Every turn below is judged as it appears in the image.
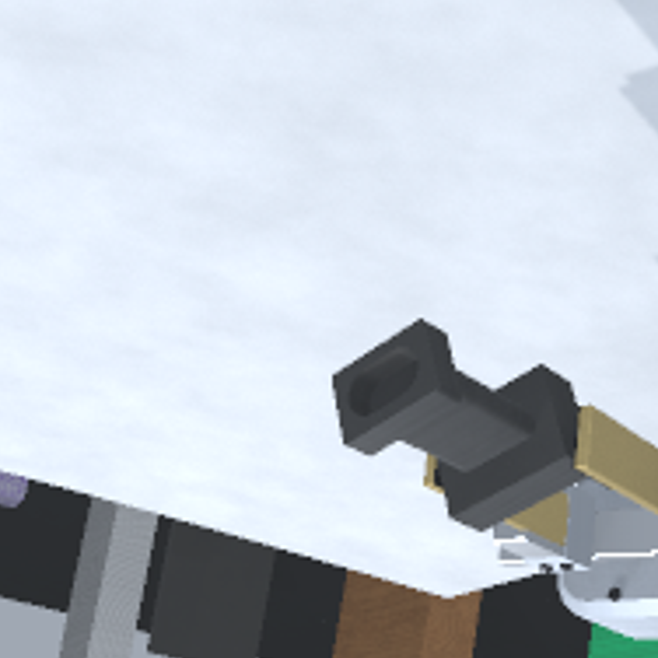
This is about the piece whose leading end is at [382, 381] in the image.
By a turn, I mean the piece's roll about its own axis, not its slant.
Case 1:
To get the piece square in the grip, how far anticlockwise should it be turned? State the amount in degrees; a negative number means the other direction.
-21
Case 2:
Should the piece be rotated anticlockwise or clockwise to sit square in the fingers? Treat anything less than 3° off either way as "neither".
Clockwise
